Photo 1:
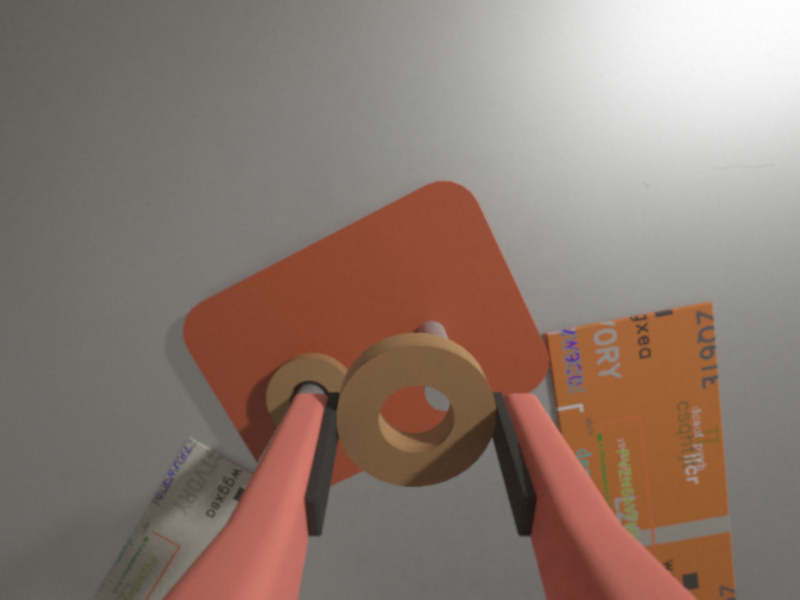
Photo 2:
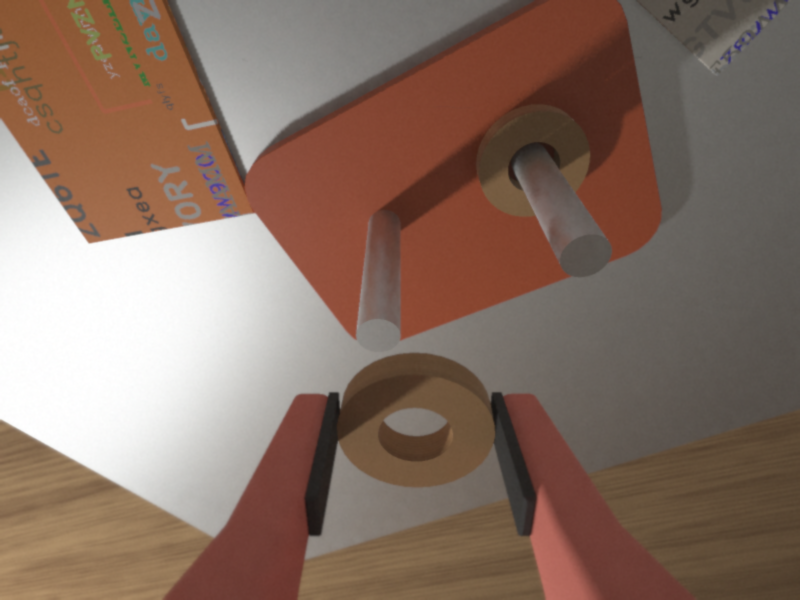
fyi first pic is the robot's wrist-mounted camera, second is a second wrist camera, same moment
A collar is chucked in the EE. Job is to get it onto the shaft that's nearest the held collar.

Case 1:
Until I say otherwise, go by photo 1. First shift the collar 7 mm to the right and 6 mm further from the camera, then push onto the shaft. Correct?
Not yet. Tilt the collar's rear end 7° nearer to the camera, pivoting on its leading end. Then make that move, and push it straight on.
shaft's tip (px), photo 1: [445, 391]
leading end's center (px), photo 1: [414, 401]
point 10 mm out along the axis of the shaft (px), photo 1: [450, 408]
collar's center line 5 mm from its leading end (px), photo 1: [416, 415]
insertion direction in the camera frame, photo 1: [0.00, -0.18, 0.98]
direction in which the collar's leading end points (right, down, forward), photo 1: [-0.04, -0.30, 0.95]
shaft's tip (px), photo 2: [378, 336]
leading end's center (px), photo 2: [415, 410]
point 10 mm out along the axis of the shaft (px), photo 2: [376, 369]
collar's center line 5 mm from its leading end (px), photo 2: [415, 430]
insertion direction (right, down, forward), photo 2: [0.00, -0.61, 0.79]
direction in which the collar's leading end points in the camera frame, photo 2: [0.04, -0.51, 0.86]
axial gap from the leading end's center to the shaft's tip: 17 mm
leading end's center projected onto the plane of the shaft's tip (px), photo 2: [413, 350]
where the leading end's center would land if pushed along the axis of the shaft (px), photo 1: [412, 372]
